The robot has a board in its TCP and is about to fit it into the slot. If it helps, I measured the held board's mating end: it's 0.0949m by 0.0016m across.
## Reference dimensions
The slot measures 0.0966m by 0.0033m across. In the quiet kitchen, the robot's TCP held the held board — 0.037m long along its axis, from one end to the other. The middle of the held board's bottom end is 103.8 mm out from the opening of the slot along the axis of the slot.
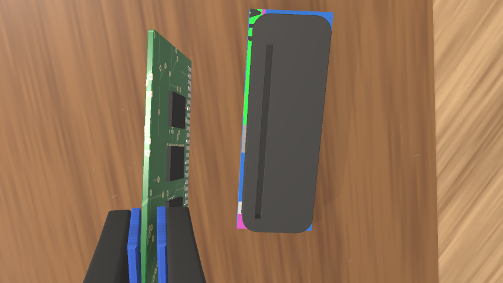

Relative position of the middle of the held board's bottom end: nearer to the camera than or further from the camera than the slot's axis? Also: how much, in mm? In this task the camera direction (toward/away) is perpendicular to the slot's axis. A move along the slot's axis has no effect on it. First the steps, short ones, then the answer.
Leading end at (185, 216), slot at (263, 135)
Gap along the axis ≈ 103.8 mm
Pushed straight in, it lands at (193, 127)
Its miss has a component of 22.2 px nearer to the camera
Scale that way ≈ 1.81 px/mm
Offset = 22.2 / 1.81 = 12.3 mm
Answer: Nearer, 12.3 mm

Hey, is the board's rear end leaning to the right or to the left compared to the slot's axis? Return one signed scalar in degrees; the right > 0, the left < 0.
-8

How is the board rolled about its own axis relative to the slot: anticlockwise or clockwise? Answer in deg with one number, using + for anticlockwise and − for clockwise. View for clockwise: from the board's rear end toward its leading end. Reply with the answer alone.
3

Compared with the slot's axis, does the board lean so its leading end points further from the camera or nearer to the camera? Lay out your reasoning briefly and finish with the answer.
Leading end at (185, 216)
30 mm back along its center line: (153, 234)
If it were straight, that would be at (179, 274)
The difference has a component of 39.4 px nearer to the camera
At about 3.85 px/mm, that's 39.4 / 3.85 = 10.2 mm
Its rear end leans asin(10.2 / 30) = 20° that way, so its leading end points further from the camera
Answer: Further
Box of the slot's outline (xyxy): [255, 46, 273, 217]
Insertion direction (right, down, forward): [-0.01, -0.23, 0.97]
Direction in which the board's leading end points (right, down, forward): [0.19, 0.08, 0.98]
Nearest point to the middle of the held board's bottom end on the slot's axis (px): (308, 230)
